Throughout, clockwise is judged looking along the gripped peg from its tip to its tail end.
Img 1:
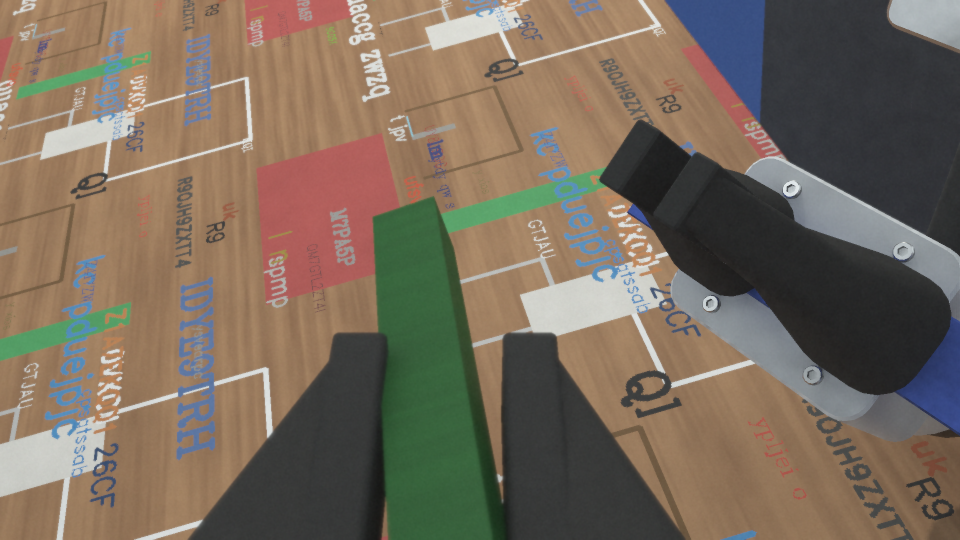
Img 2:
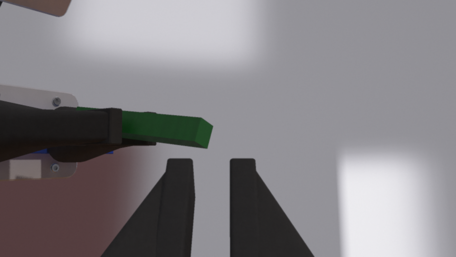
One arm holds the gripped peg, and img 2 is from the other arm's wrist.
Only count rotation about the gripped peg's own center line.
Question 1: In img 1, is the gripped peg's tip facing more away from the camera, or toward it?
Away
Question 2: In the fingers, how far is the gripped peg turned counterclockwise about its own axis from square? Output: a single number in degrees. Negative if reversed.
-17
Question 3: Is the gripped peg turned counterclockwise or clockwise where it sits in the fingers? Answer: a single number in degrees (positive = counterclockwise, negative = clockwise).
-17
